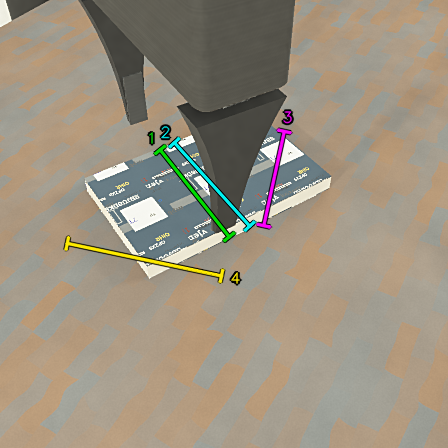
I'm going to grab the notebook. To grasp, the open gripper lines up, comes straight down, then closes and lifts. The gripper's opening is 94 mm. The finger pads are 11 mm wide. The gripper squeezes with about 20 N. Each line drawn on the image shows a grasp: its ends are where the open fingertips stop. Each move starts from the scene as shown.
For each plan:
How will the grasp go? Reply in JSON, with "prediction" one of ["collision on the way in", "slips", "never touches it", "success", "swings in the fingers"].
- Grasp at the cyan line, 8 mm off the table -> {"prediction": "success"}
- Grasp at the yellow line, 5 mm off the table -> {"prediction": "slips"}
